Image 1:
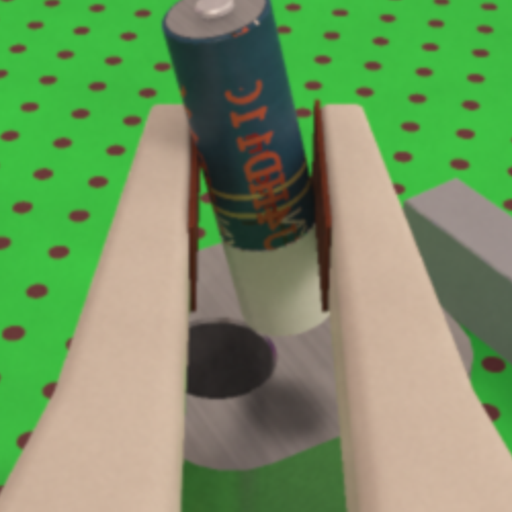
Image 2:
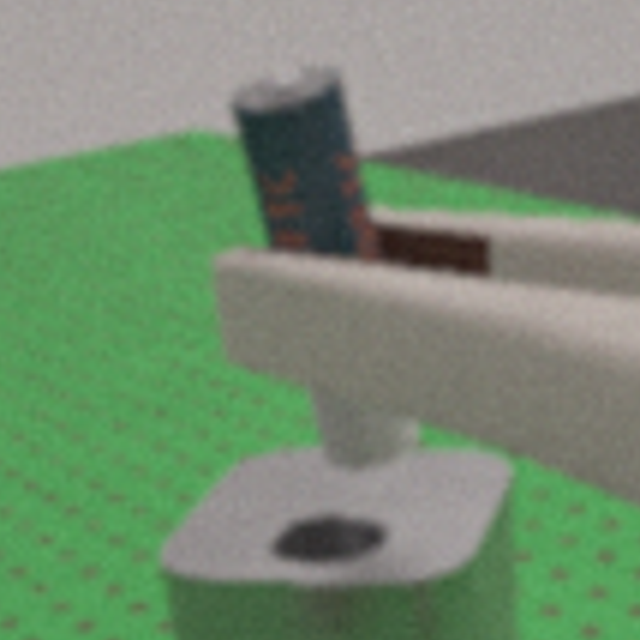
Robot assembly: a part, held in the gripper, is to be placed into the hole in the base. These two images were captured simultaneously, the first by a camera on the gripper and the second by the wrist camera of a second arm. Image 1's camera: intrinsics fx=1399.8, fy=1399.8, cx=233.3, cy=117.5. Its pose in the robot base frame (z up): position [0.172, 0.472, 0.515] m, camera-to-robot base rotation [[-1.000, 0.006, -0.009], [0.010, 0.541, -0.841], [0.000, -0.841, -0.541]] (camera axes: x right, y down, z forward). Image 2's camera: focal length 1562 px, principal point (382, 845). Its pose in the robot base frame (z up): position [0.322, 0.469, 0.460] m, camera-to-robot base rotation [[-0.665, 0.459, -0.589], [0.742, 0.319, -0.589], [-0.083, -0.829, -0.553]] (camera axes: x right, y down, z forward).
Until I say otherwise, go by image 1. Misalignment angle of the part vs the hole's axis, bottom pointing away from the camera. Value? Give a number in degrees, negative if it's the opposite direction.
+1

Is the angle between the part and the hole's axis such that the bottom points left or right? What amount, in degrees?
right, 12°

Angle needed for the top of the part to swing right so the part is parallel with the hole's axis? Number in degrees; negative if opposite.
+12

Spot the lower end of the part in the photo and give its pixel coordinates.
(289, 303)

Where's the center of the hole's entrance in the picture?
(217, 356)

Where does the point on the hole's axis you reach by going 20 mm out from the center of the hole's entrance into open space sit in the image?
(216, 251)

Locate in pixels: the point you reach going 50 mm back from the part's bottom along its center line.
(215, 10)

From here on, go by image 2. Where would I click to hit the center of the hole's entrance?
(328, 538)

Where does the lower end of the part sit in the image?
(372, 445)

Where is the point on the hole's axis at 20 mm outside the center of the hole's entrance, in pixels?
(313, 401)

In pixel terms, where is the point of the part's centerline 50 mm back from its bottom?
(284, 86)

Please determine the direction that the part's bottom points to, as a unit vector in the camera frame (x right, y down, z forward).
[0.21, 0.71, 0.67]

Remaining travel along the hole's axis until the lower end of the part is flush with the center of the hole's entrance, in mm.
10 mm

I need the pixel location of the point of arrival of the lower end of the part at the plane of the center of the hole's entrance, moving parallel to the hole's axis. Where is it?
(378, 513)

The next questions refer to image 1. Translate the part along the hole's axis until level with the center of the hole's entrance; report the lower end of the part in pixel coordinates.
(288, 357)
